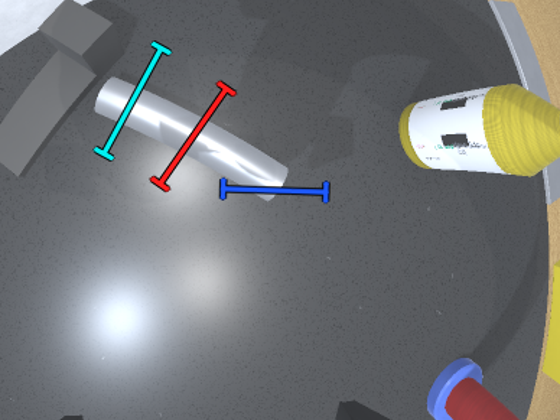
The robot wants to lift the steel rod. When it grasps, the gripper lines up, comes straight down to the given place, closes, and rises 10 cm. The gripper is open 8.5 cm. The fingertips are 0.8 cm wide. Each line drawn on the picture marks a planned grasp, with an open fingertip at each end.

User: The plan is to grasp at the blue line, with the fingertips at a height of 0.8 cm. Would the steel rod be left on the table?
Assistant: Yes
